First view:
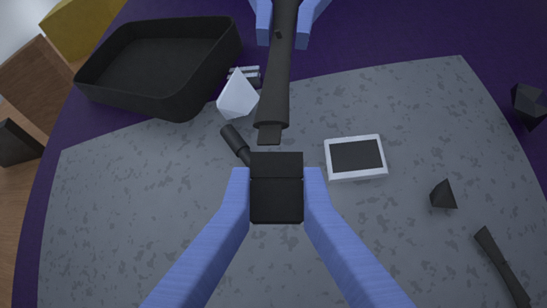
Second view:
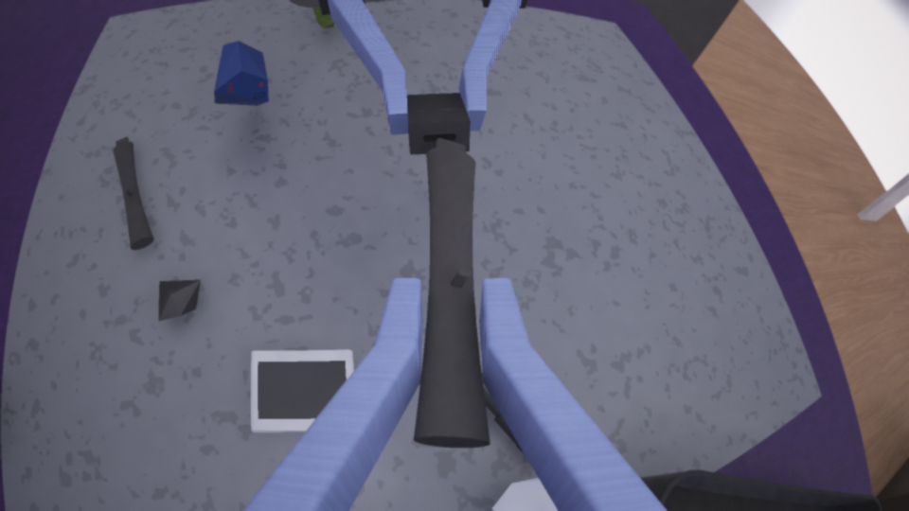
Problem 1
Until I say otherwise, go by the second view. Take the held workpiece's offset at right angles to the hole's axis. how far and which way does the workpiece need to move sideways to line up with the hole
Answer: 2.9 mm left

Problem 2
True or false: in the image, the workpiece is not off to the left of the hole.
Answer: True

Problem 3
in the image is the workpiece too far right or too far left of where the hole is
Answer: too far right

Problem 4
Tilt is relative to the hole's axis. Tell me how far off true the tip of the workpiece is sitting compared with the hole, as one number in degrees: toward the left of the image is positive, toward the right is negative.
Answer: -8°

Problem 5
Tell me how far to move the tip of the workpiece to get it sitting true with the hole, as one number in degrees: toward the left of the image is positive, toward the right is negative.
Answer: 8°

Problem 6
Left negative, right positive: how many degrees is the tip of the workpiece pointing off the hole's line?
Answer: 8°

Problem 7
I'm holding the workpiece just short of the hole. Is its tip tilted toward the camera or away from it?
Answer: Toward the camera.

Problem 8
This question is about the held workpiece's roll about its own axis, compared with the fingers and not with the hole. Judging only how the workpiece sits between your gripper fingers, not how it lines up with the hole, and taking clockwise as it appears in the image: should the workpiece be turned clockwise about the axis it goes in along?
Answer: No

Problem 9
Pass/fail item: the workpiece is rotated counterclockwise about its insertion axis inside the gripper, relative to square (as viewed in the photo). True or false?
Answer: False

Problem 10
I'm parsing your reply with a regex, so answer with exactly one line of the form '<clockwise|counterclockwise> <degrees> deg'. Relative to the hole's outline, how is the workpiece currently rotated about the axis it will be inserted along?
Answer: clockwise 19 deg

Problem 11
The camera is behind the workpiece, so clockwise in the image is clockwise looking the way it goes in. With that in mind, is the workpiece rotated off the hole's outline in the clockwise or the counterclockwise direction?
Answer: It's rotated off in the clockwise direction.

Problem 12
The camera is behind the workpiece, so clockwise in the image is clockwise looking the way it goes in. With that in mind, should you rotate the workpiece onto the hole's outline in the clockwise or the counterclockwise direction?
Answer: Rotate it in the counterclockwise direction.

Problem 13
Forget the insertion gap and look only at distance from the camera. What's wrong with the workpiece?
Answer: Too far from the camera.
